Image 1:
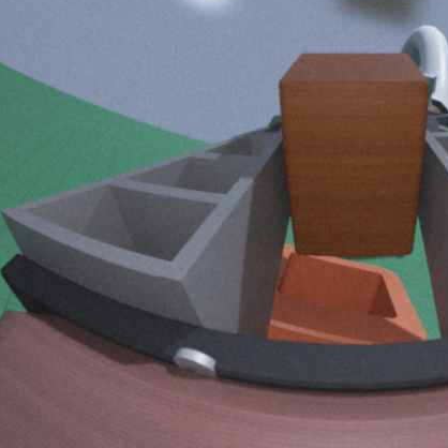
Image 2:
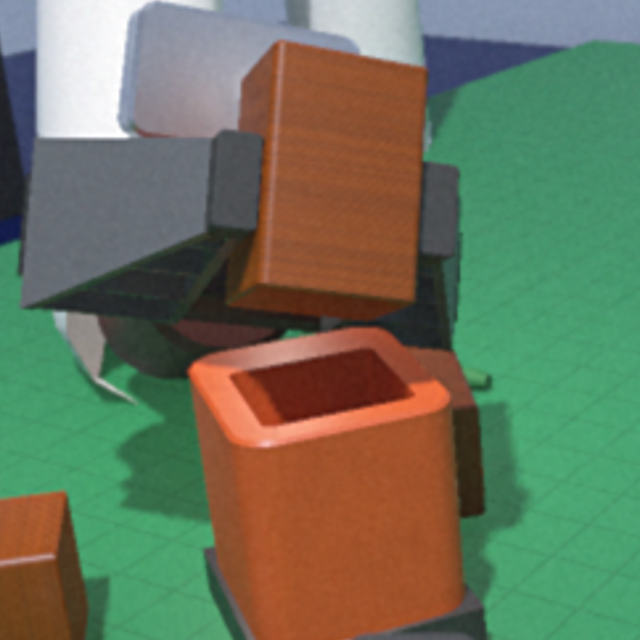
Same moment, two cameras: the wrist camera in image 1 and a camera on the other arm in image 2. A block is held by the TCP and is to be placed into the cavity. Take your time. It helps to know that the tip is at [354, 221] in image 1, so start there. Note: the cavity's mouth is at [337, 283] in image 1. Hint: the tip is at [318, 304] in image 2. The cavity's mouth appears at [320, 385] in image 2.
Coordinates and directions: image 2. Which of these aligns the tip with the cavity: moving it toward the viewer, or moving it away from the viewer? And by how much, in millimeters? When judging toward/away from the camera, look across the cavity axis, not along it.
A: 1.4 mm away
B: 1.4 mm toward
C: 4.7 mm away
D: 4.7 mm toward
C
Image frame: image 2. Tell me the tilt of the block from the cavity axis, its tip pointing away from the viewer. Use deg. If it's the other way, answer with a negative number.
-28
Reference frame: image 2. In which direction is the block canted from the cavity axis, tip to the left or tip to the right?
left
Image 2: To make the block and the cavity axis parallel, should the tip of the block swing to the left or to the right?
right
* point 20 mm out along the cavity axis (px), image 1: [355, 226]
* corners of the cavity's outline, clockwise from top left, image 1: [291, 251], [381, 273], [398, 319], [276, 292]
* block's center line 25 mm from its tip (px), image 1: [354, 152]
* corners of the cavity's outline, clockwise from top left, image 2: [226, 373], [370, 346], [418, 397], [263, 429]
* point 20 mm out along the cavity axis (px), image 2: [310, 299]
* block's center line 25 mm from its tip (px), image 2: [325, 188]
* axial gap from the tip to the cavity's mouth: 20.3 mm
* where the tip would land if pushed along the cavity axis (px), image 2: [327, 392]
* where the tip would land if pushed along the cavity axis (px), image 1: [336, 276]
